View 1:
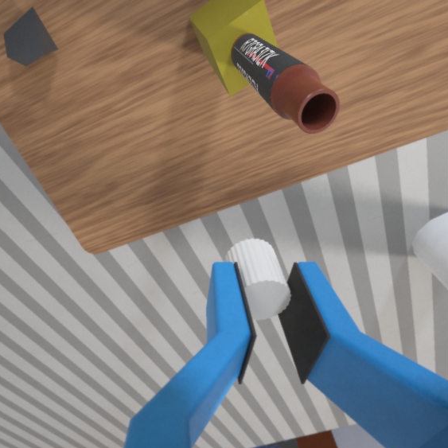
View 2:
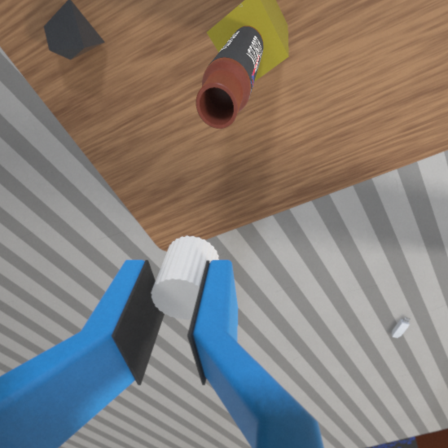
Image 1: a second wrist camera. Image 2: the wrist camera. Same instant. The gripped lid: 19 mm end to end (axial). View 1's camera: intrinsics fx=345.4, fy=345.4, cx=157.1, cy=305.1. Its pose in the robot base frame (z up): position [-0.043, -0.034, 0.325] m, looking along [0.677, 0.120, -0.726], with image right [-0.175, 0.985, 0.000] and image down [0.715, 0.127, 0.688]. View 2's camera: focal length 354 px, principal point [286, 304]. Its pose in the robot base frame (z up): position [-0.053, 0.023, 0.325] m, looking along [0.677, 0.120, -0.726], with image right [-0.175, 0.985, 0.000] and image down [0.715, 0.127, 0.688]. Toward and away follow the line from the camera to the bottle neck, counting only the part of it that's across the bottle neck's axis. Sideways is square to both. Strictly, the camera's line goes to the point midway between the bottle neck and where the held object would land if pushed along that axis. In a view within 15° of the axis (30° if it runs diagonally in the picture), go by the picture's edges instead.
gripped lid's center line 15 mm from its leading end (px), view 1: [258, 290]
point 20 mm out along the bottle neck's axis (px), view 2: [203, 133]

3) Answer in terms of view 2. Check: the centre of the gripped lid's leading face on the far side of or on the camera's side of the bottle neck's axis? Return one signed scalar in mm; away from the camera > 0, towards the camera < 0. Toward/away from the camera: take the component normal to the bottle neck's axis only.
41

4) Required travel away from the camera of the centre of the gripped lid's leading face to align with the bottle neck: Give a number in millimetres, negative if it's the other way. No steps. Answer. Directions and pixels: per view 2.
-41
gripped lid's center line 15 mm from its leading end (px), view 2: [184, 289]
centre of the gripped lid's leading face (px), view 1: [249, 259]

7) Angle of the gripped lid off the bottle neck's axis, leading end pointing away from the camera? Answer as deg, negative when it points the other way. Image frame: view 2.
-1
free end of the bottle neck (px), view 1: [318, 112]
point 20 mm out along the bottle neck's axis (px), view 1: [350, 138]
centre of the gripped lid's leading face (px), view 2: [193, 257]
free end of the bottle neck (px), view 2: [216, 106]
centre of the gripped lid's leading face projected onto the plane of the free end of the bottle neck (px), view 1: [244, 246]
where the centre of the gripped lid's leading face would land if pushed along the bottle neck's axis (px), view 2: [197, 244]

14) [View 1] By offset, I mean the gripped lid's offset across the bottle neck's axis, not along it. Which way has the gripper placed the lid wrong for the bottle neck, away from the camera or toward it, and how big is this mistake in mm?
Away from the camera, 25 mm.

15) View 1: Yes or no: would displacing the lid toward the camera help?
Yes
